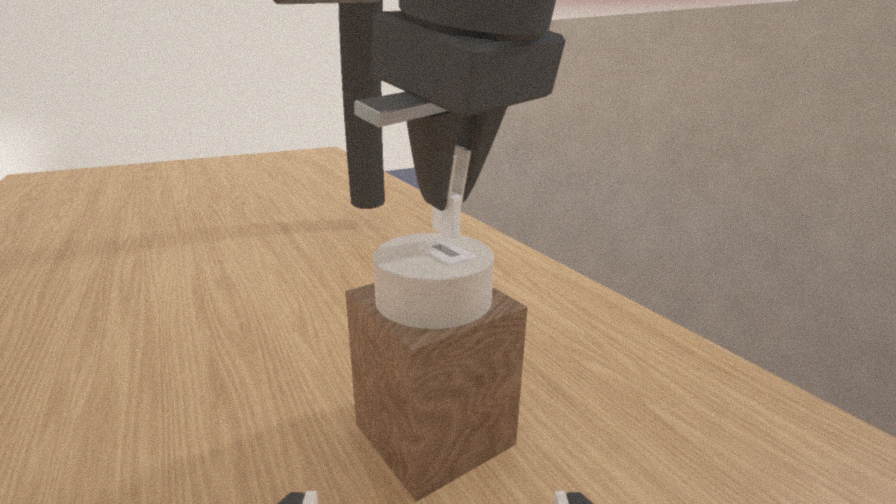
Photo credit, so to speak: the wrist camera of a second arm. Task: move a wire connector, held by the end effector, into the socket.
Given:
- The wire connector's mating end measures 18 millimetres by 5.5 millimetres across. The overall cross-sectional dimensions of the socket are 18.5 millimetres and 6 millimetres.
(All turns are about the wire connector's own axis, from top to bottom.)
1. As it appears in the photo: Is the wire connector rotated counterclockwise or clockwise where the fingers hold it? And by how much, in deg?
9.8 degrees clockwise

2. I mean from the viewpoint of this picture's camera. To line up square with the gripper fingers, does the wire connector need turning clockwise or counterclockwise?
counterclockwise

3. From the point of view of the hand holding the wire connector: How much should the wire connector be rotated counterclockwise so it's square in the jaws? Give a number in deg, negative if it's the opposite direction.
9.8
